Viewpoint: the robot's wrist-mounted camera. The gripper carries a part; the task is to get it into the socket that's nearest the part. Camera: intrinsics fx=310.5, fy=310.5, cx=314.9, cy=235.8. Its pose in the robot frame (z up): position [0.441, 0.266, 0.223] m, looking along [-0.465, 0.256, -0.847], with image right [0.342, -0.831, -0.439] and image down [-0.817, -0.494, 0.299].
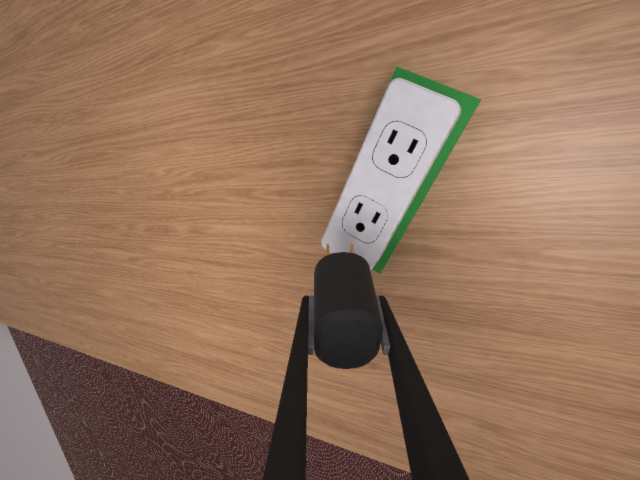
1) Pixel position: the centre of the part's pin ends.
(339, 255)
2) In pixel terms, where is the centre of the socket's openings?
(363, 219)
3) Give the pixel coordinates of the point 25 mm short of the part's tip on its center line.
(342, 288)
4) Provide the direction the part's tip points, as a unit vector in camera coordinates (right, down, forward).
[0.00, -0.57, 0.82]
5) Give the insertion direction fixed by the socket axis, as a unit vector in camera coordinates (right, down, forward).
[0.44, -0.30, 0.85]
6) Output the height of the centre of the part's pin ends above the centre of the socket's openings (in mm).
41.8
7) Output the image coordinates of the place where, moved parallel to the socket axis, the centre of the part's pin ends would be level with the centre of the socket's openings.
(362, 233)
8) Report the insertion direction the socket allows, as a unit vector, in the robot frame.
[0.00, 0.00, -1.00]
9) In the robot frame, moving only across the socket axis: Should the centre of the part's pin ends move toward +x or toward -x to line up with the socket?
+x
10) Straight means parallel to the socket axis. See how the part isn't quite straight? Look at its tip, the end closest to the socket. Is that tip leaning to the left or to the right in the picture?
Left
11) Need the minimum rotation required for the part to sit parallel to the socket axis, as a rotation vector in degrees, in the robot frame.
[-29, 5, 0]
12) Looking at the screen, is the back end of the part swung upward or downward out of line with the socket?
downward
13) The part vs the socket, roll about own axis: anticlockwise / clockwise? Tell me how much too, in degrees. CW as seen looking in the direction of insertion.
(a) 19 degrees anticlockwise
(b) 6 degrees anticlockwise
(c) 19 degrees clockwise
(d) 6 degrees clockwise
a
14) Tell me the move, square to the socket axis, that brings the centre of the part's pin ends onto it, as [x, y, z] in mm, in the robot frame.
[8.9, 3.4, 0.0]
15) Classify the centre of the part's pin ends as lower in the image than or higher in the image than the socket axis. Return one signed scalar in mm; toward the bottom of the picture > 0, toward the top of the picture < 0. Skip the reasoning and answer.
9.5
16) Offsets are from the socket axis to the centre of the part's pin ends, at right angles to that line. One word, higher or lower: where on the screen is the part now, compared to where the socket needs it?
lower
